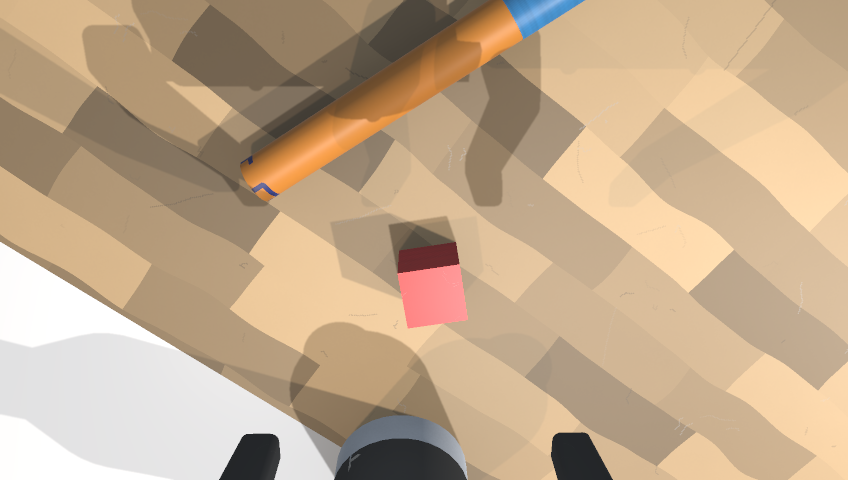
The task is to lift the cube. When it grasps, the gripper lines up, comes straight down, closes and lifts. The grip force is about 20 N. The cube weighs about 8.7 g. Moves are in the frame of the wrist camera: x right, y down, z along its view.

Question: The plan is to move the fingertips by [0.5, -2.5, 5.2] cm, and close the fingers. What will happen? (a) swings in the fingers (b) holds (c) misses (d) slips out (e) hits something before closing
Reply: c
